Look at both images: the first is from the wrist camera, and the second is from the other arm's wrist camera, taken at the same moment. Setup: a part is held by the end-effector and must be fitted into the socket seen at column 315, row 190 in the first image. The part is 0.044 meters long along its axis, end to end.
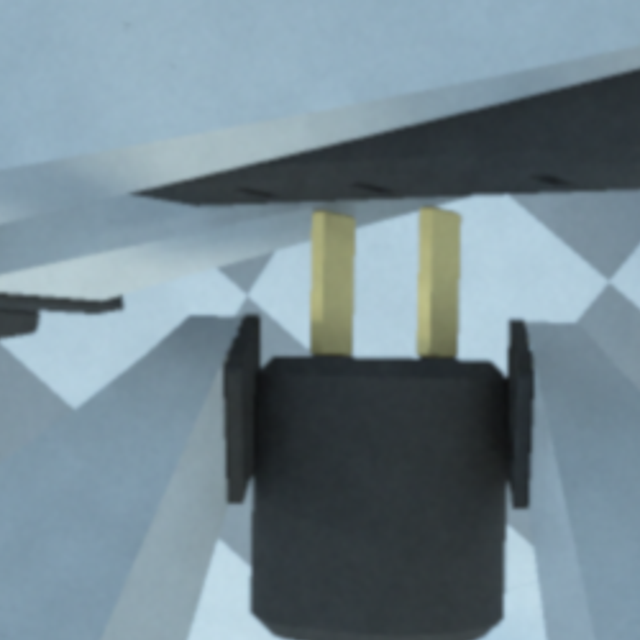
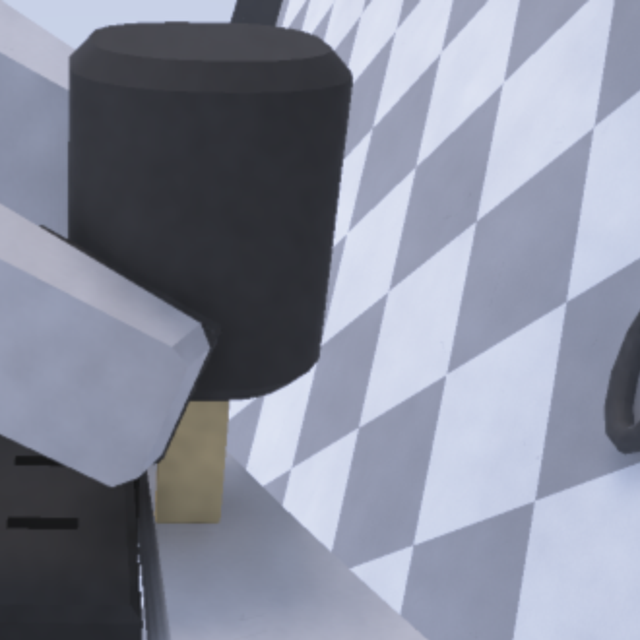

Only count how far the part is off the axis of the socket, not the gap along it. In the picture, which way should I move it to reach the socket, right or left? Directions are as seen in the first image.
left
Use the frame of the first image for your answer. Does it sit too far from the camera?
Yes.
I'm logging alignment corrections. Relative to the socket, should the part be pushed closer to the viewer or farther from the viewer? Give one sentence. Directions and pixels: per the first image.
It should be pushed closer to the viewer.
